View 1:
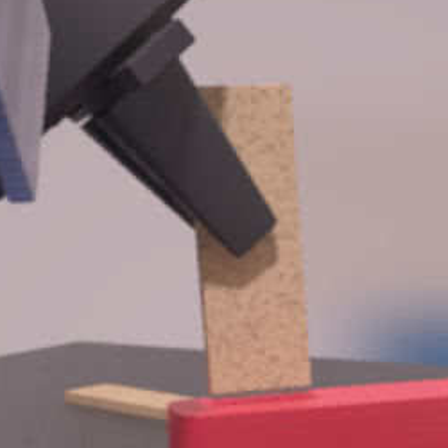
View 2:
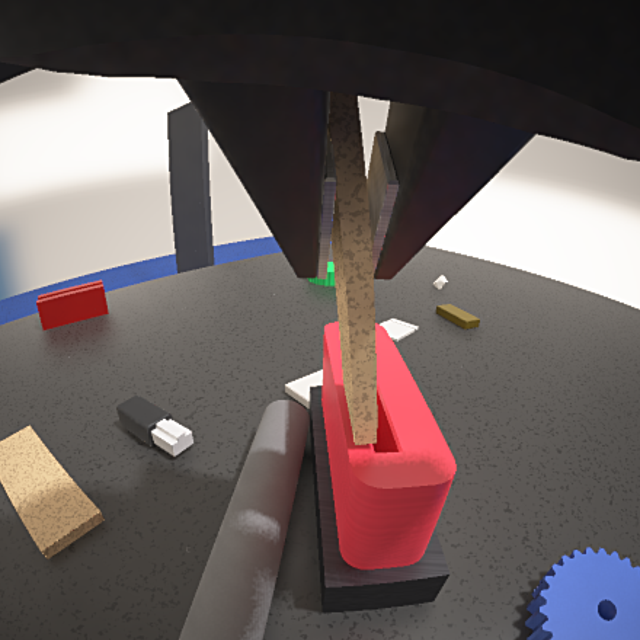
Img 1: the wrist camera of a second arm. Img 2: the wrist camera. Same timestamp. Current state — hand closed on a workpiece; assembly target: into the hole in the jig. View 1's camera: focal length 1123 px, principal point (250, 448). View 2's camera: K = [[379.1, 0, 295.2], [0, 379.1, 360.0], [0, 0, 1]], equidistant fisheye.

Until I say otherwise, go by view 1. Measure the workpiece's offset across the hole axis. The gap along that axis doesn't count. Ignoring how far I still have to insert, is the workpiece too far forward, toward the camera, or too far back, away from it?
It's too far back.
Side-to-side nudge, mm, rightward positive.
1 mm
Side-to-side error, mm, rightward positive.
-1 mm
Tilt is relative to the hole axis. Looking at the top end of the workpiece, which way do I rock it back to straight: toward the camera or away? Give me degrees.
Toward the camera, 6.3°
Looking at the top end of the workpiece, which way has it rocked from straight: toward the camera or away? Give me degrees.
Away from the camera, 6.3°
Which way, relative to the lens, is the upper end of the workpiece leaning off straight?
Away from the lens
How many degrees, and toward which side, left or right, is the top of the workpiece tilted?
2.9 degrees, left
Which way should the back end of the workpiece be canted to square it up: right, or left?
It should be canted right.
